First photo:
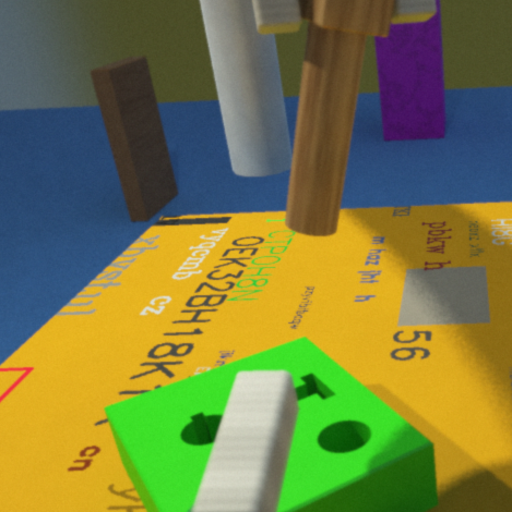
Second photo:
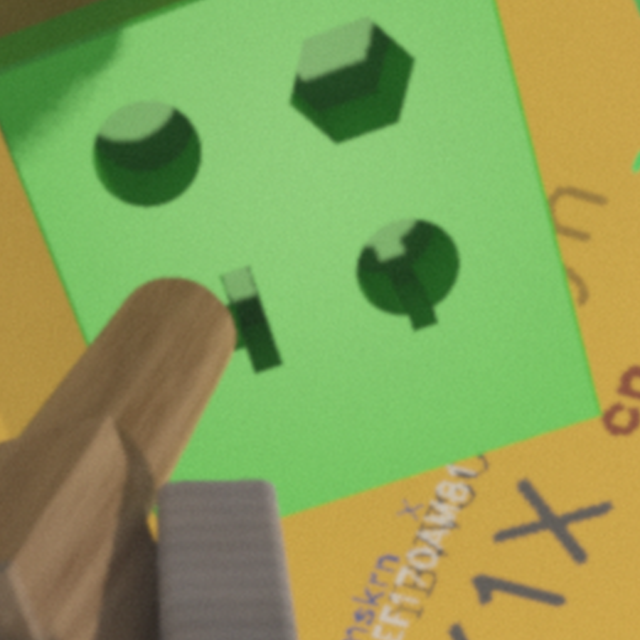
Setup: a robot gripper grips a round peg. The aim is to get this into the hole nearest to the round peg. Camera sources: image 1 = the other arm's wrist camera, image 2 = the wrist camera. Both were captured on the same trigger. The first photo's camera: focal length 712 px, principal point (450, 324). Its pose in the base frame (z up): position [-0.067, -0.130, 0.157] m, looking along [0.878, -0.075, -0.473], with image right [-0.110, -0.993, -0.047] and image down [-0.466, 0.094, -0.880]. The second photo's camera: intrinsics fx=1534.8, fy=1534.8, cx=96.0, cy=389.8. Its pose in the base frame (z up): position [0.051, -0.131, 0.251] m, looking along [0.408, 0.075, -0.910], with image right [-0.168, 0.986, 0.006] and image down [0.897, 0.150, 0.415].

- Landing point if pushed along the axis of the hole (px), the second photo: (151, 163)
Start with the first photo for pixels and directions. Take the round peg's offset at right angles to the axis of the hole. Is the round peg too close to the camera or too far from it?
Too far
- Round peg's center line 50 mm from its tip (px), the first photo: (338, 25)
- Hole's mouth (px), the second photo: (147, 154)
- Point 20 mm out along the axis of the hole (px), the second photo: (152, 194)
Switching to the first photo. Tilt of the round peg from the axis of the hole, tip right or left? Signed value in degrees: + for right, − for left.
-15
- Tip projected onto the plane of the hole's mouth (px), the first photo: (341, 434)
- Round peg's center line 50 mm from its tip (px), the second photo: (50, 529)
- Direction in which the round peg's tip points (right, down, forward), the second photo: [0.25, -0.35, 0.90]
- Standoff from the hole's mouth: 67.9 mm
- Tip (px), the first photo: (311, 226)
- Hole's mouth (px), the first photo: (344, 436)
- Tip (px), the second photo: (174, 335)
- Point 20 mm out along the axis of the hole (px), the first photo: (336, 381)
